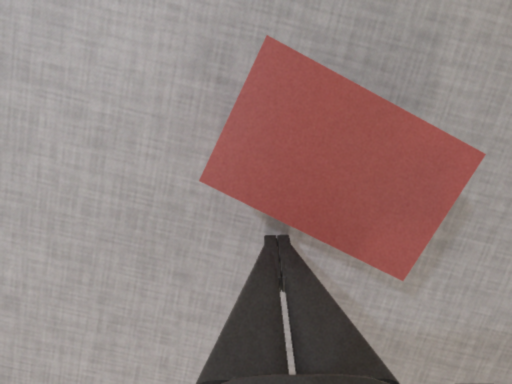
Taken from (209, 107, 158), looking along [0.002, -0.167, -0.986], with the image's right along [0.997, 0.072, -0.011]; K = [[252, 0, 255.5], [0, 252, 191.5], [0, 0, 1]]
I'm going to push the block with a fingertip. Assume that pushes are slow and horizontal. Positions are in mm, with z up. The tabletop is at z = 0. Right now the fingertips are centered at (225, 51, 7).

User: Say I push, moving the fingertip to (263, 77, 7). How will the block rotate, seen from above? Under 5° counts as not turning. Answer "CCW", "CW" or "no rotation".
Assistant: CCW
